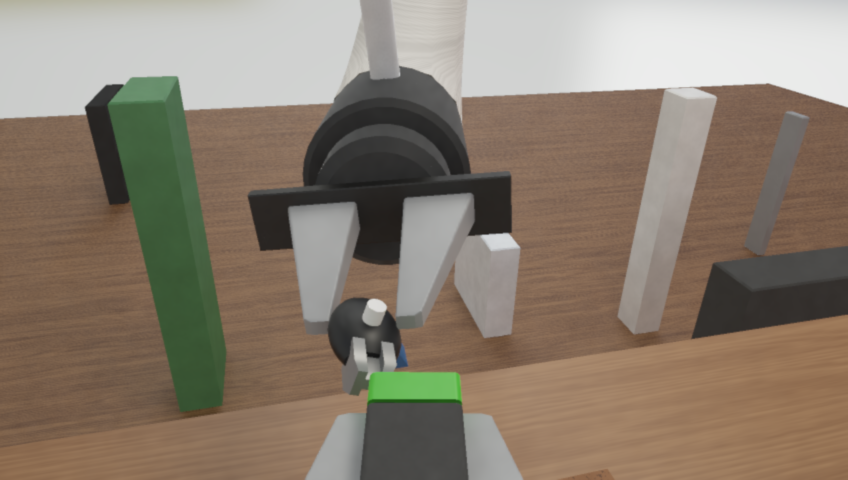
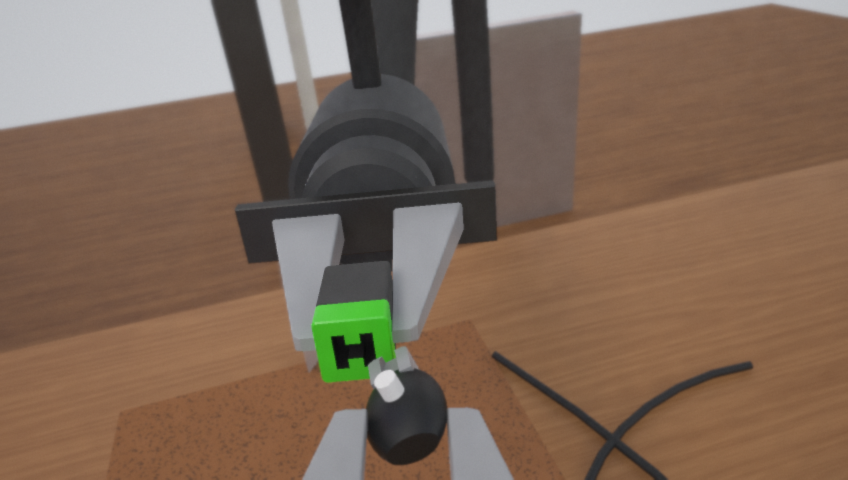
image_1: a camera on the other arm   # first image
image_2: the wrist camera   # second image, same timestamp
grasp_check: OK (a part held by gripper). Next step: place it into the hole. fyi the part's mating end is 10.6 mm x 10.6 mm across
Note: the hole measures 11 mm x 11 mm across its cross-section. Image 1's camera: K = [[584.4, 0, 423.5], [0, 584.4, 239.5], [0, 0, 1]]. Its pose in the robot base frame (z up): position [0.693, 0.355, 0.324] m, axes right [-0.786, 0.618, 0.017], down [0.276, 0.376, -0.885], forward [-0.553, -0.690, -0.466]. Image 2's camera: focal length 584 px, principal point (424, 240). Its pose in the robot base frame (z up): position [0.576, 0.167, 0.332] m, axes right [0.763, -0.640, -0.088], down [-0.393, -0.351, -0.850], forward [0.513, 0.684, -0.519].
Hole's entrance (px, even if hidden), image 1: (414, 402)
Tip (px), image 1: (370, 385)
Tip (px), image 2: (394, 364)
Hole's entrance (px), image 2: (354, 351)
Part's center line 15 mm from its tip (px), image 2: (403, 403)
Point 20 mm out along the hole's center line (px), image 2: (348, 404)
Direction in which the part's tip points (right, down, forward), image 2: [-0.18, -0.43, 0.89]
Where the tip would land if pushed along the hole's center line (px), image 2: (394, 349)
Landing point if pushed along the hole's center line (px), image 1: (368, 404)
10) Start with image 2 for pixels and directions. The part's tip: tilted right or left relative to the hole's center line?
Left
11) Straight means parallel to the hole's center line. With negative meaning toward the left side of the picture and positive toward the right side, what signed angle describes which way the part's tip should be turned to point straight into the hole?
+8°
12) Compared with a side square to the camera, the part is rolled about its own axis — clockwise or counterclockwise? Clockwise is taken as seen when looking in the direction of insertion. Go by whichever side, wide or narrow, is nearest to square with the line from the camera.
Counterclockwise
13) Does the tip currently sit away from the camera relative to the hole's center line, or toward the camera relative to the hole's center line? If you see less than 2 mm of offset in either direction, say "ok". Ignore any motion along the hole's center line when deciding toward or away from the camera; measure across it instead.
ok
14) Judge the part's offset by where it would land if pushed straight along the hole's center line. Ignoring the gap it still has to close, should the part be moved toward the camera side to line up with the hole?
No
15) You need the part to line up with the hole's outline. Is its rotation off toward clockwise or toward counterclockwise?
It's off toward counterclockwise.
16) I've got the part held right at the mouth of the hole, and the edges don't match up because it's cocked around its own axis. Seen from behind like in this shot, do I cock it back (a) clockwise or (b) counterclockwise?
a
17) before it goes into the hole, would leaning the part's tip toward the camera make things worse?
no
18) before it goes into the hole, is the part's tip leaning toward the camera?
no
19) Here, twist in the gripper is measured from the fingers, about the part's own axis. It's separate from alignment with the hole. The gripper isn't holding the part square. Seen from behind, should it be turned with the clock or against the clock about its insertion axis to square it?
It should be turned with the clock.
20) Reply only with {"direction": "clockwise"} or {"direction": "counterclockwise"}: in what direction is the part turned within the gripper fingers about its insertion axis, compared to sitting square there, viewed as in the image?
{"direction": "counterclockwise"}
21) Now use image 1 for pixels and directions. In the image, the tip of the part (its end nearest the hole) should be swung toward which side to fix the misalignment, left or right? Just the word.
left
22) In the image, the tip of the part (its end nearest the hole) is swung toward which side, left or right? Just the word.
right
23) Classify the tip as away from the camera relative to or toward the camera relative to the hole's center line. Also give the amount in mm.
1.2 mm away
